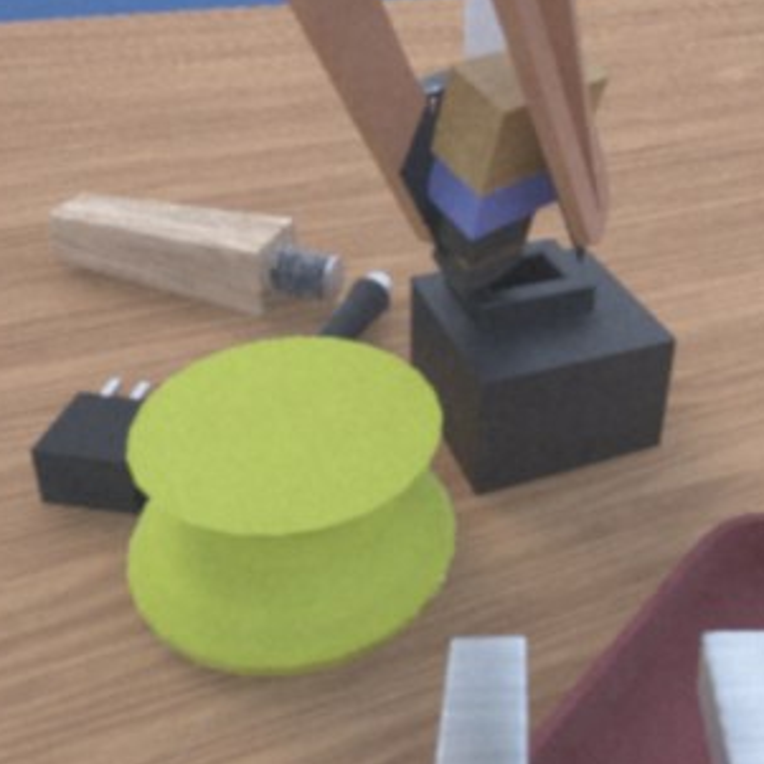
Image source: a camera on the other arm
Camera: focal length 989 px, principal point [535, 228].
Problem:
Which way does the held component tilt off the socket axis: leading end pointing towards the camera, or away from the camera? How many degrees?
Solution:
away, 15 degrees
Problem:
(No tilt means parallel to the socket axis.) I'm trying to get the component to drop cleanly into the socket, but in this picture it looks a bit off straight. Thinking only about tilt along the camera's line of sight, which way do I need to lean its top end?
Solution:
Away from the camera
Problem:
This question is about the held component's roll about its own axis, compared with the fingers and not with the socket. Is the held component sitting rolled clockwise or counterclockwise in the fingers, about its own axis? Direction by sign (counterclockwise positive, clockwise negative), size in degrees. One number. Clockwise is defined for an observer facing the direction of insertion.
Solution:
-32
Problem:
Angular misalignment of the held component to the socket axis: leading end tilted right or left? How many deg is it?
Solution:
left, 11 degrees
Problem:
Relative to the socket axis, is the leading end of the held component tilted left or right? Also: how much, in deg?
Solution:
left, 11 degrees
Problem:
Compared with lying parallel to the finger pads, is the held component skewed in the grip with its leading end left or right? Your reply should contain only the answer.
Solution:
left
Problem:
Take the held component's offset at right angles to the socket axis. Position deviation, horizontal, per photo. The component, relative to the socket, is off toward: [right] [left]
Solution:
Left
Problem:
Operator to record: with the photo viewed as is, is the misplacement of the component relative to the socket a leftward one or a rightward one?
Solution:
Leftward
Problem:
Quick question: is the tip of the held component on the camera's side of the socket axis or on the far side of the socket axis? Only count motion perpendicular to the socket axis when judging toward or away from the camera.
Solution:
camera's side
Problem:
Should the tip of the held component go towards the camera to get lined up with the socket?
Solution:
no
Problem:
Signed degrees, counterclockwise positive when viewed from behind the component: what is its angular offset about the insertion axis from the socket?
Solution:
+20
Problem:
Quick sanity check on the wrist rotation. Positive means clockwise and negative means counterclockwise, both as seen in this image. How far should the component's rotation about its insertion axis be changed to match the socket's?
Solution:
20°
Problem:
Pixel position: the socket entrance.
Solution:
[520, 269]
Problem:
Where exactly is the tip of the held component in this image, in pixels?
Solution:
[470, 275]
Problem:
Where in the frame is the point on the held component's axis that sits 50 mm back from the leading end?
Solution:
[514, 131]
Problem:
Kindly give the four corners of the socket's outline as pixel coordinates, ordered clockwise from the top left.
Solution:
[473, 262], [543, 250], [567, 276], [495, 289]
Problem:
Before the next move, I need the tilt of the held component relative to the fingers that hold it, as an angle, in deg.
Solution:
29 degrees
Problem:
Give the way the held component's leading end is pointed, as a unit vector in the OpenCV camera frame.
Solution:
[-0.25, 0.70, 0.67]
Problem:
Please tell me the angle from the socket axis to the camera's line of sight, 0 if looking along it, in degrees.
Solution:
60 degrees
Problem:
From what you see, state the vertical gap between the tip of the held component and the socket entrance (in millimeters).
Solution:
2.0 mm
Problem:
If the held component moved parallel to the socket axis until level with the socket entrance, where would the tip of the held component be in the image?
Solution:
[470, 282]
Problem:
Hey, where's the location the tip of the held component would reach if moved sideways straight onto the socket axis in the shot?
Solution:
[520, 262]
